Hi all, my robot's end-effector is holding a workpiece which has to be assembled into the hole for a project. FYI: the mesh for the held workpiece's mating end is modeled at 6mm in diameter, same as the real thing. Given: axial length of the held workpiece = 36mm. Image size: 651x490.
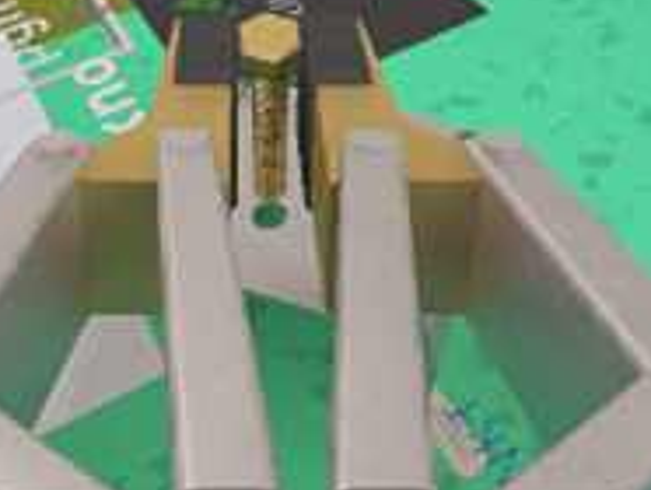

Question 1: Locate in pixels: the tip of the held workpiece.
(269, 188)
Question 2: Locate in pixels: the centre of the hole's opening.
(269, 215)
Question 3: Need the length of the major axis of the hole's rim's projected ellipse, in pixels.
36
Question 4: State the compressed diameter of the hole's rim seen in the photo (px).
28
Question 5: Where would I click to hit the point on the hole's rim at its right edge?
(287, 213)
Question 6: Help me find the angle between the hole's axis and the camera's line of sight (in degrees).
40
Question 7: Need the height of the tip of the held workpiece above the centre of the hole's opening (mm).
14.4
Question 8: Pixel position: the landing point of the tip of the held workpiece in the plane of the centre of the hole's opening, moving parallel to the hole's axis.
(277, 242)
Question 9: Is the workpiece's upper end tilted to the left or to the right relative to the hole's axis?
Right
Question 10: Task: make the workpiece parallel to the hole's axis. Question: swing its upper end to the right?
No
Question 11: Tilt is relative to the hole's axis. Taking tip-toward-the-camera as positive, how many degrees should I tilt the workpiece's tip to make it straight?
4 degrees
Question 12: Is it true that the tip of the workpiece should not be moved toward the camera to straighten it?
No
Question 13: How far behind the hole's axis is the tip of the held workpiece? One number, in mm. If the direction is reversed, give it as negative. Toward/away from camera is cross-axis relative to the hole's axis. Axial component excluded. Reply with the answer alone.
-6.3
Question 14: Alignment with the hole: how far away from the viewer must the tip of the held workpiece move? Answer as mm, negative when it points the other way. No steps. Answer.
6.3
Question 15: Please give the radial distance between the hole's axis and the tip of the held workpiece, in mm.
6.4
